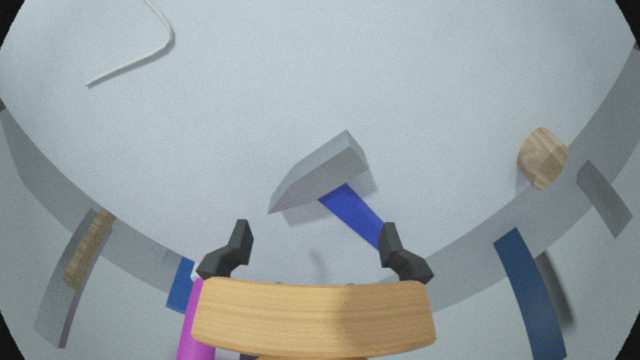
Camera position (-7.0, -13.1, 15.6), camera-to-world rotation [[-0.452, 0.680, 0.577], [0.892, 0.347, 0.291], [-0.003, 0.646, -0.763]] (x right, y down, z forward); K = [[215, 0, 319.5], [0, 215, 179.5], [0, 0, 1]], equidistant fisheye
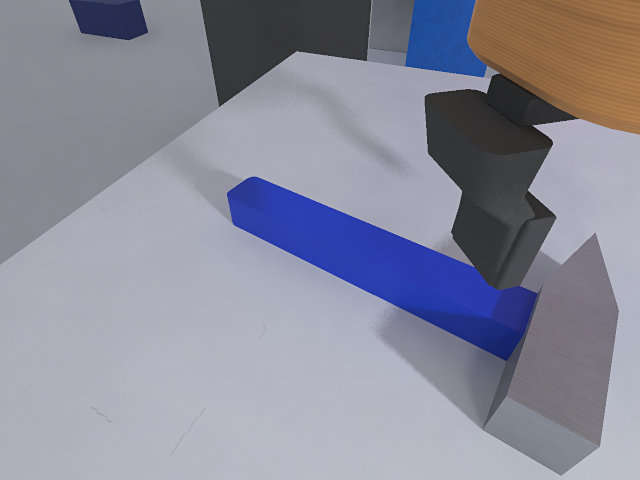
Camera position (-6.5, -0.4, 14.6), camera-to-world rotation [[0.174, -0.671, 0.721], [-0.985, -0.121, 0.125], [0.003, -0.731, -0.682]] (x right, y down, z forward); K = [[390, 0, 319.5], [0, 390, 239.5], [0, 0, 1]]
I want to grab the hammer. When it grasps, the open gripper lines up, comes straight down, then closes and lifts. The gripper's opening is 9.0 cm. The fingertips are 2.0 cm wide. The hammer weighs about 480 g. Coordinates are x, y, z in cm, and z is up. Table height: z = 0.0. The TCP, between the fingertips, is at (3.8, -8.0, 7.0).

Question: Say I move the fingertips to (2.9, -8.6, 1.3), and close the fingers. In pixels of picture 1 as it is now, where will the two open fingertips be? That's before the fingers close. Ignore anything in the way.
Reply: (262, 168) and (367, 170)

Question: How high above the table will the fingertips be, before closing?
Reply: 1.3 cm

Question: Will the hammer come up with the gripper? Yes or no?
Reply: Yes
